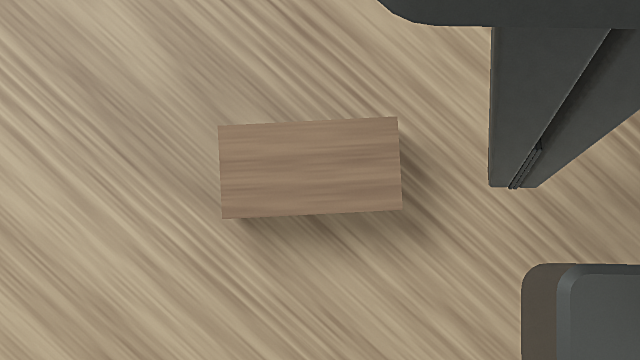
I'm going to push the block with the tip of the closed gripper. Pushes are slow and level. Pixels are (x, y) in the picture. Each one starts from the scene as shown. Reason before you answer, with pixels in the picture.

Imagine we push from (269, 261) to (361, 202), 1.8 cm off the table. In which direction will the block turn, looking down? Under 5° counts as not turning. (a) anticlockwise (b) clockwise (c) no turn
Center of mass: (310, 170)
Looking along the push, its line passes 2.0 cm right of the center of mass.
Pushing on the right turns it counterclockwise.
Answer: a

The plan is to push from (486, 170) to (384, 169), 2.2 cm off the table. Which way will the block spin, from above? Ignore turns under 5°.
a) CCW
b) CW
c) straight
Center of mass: (310, 170)
Looking along the push, its line passes 0.1 cm right of the center of mass.
That leaves almost no lever to turn it.
Answer: c
